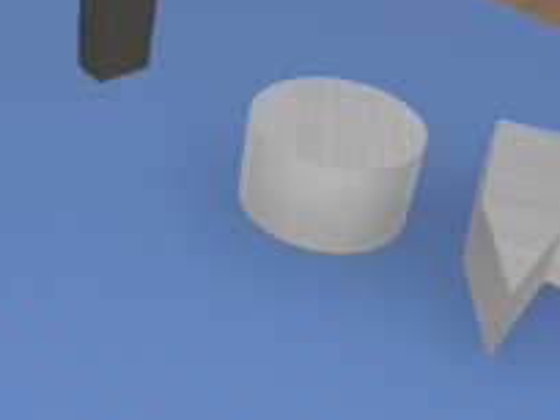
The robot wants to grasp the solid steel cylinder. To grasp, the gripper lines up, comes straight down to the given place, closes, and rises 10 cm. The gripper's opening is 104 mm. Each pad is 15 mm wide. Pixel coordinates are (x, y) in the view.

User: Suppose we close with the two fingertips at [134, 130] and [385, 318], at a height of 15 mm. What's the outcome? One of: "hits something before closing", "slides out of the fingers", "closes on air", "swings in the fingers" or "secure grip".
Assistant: closes on air
